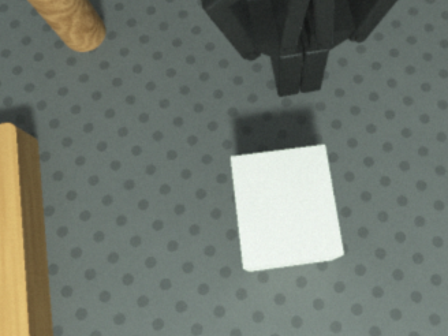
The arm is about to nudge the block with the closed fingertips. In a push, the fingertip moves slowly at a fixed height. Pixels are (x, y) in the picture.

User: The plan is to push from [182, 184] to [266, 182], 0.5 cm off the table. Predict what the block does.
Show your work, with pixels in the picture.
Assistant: In the picture, it goes mostly right.
The center of mass is at [284, 211]. Projected to the push's height, it's at [284, 216].
The push's line passes above the center of mass.
Pushing right, above the center of mass, turns it clockwise.
Answer: It slides, and turns clockwise by about 35° (seen from above).
